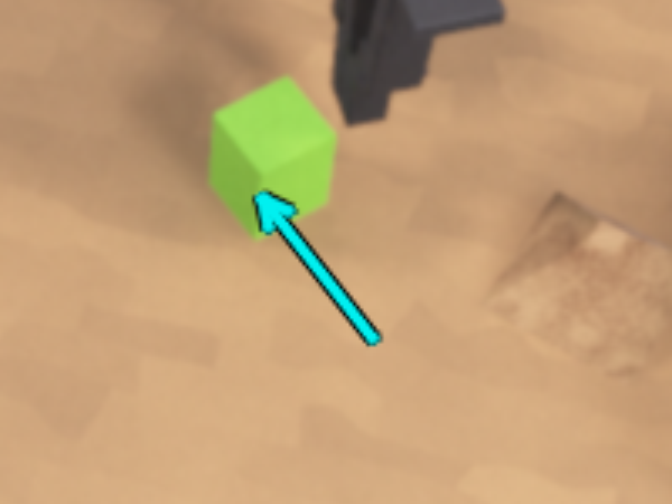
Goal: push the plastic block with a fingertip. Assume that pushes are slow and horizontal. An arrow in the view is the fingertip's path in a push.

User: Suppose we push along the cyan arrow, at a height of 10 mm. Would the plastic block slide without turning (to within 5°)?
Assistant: No
